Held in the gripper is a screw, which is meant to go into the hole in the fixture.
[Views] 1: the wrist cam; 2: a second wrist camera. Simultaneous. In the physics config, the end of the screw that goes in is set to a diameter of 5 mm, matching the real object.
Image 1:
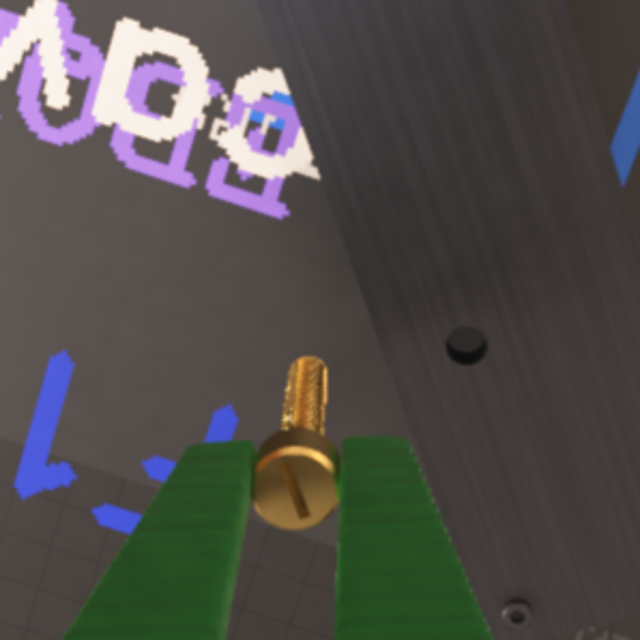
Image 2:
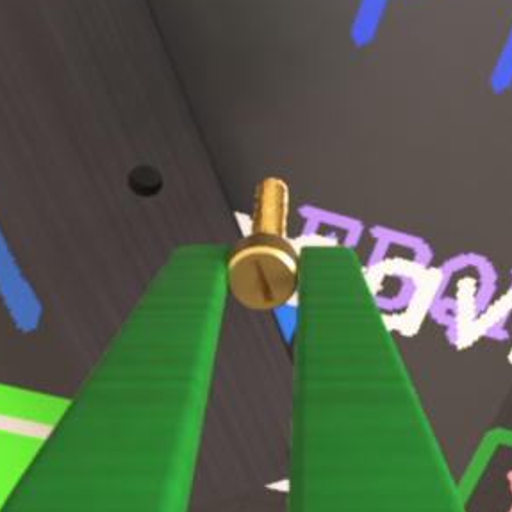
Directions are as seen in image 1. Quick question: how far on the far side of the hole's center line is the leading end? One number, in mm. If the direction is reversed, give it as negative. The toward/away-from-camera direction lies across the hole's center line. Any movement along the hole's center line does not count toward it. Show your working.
Image 1: leading end at (308, 372), hole at (466, 345)
Image 2: leading end at (272, 192), hole at (145, 181)
Let g be the gap along the axis, d the offset away from image 1's camera, and s the offset to the right in image 1
s ≈ -20.3 mm
In image 1 it looks 2.9 mm out along the axis: 0.4 g + 0.9 d + 0.15 s = 2.9
In image 2 it looks -3.1 mm out along the axis: 0.4 g - 0.9 d + 0.14 s = -3.1
Solving: g = 7.1 mm, d = 3.4 mm
Answer: 3.4
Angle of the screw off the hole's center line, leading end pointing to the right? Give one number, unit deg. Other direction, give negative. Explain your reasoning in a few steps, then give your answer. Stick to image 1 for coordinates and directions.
Leading end at (308, 372)
20 mm back along its center line: (299, 450)
If it were straight, that would be at (285, 451)
The difference has a component of 14.0 px to the right
At about 8.97 px/mm, that's 14.0 / 8.97 = 1.6 mm
Its tail end leans asin(1.6 / 20) = 5° that way, so its leading end points to the left
Answer: -5
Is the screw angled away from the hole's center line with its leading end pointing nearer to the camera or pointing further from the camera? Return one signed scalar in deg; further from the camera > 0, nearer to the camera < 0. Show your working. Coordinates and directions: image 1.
If it were straight, the screw would be seen about 26° from end-on
It's seen about 25° from end-on
Its tail end leans 26 - 25 = 1° nearer to the camera, so its leading end points further from the camera
Answer: 1
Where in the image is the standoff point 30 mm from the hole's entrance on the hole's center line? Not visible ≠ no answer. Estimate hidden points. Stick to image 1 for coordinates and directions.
(471, 460)
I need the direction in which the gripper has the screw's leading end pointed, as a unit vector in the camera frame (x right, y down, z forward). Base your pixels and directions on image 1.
[-0.03, -0.19, 0.98]
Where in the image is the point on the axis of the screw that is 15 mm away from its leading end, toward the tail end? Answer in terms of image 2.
(267, 234)
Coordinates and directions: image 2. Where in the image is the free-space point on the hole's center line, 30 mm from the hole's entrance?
(124, 268)
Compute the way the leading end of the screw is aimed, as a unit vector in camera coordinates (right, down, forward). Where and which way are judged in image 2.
[0.00, -0.47, 0.88]
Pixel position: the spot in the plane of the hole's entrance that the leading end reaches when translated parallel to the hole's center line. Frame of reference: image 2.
(270, 174)
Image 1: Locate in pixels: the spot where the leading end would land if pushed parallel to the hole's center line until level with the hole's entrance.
(315, 349)
